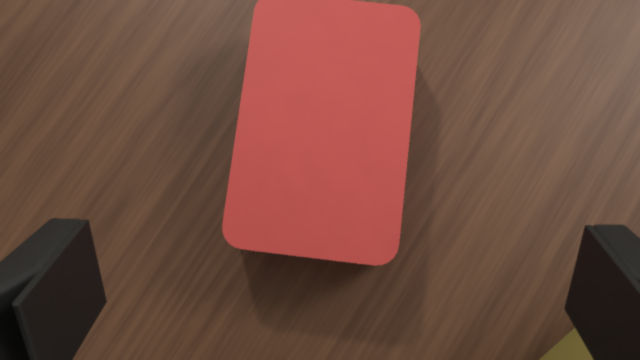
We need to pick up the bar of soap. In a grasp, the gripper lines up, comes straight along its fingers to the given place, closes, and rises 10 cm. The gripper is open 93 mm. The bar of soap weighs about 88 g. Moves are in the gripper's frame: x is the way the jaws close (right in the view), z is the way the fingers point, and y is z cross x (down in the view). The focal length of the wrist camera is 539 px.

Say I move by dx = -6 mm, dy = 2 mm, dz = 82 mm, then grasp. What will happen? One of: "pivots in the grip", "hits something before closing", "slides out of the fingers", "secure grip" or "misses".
secure grip
